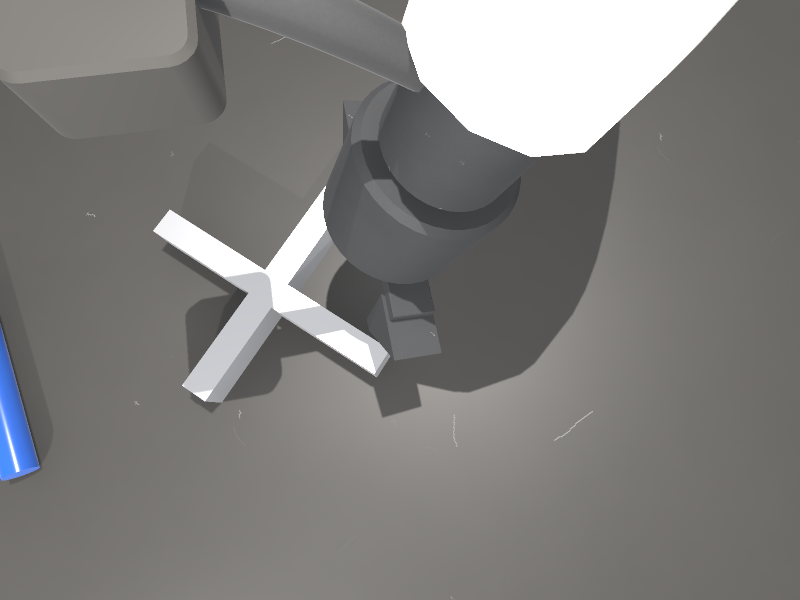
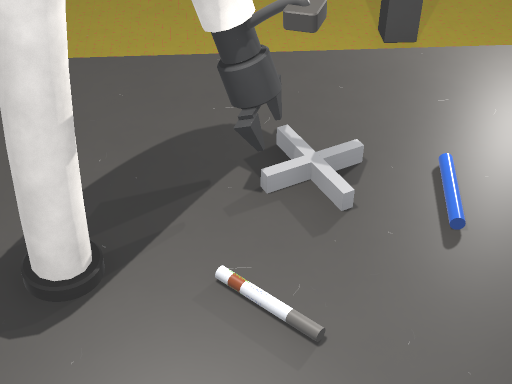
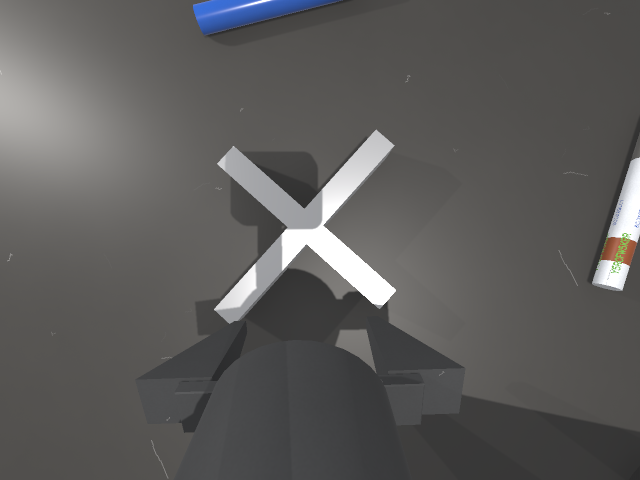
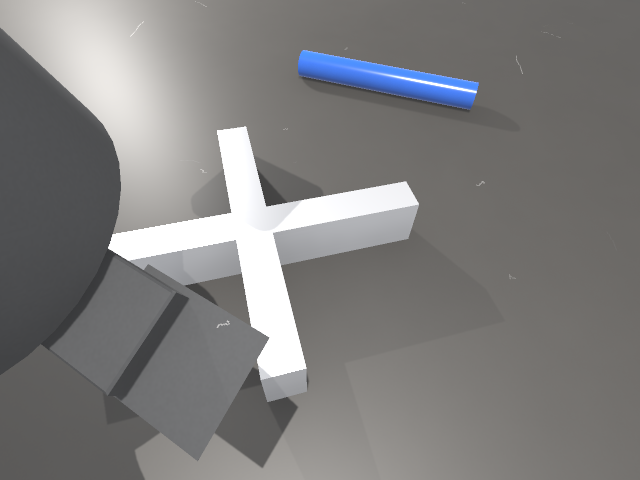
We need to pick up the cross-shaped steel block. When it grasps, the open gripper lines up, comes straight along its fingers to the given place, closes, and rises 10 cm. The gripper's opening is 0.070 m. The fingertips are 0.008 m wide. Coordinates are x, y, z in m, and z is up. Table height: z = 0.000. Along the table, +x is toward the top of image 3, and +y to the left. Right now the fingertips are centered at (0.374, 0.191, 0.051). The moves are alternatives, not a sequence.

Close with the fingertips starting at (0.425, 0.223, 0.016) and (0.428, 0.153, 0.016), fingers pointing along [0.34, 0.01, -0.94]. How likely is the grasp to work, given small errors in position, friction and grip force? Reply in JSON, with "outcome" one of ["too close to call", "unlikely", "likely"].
{"outcome": "unlikely"}

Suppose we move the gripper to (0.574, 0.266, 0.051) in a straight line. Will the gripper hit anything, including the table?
No.

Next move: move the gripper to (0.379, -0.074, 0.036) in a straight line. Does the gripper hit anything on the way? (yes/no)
no
